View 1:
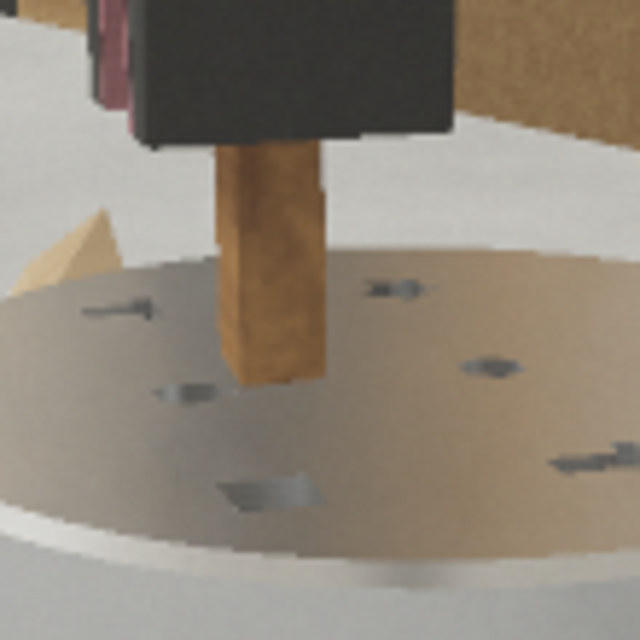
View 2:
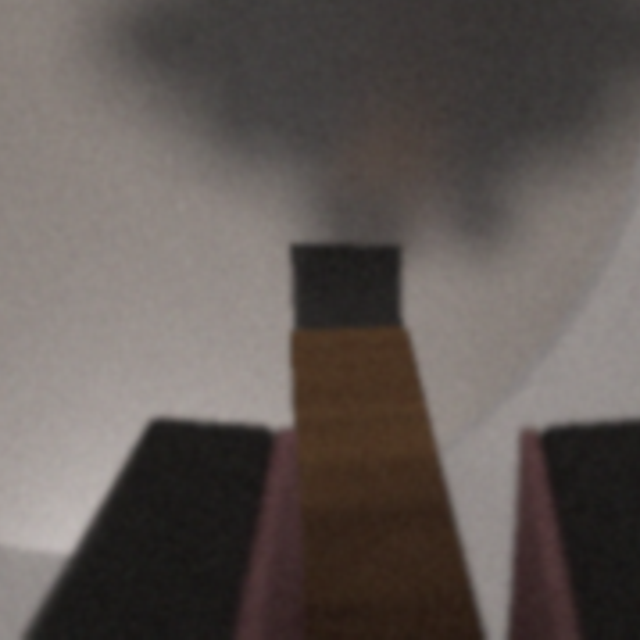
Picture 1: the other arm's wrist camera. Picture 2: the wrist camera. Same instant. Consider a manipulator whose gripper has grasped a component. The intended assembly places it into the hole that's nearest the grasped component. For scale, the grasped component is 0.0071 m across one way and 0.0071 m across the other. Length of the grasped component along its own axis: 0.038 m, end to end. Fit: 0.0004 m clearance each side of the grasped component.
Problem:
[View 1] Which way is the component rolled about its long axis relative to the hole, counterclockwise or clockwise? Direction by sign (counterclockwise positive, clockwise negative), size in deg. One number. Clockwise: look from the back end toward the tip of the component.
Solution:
-0.2

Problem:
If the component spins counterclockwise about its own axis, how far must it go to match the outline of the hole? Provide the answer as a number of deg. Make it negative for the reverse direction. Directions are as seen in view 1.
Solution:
+0.2

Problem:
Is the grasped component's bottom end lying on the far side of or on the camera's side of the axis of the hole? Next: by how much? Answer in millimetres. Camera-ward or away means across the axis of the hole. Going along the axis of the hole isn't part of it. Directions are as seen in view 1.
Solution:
0.7 mm to the camera's side

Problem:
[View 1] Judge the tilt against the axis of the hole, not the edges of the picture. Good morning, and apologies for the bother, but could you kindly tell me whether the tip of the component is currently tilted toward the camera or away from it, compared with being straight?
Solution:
Away

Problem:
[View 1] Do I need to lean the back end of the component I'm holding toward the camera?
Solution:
No.

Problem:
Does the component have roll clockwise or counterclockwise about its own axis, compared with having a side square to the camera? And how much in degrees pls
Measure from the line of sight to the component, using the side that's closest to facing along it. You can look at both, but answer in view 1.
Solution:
Unclear from this view: probably between 1.0 degrees clockwise and 31.0 degrees counterclockwise. A closer look or another angle would help.
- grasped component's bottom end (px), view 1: (272, 368)
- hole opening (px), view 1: (272, 493)
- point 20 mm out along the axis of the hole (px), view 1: (268, 256)
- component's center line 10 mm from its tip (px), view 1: (270, 252)
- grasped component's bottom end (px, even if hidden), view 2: (349, 372)
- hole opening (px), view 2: (347, 292)
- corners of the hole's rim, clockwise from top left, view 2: (289, 242), (402, 244), (403, 339), (293, 337)
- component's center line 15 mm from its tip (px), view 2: (372, 533)
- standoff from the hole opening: 10.9 mm
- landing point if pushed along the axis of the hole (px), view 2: (357, 292)
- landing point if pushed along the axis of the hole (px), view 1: (275, 496)

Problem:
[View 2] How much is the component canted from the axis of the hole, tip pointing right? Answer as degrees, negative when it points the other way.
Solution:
-7.1

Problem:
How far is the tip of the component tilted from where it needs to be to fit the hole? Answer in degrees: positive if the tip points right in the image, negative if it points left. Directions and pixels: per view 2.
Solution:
-7.1°
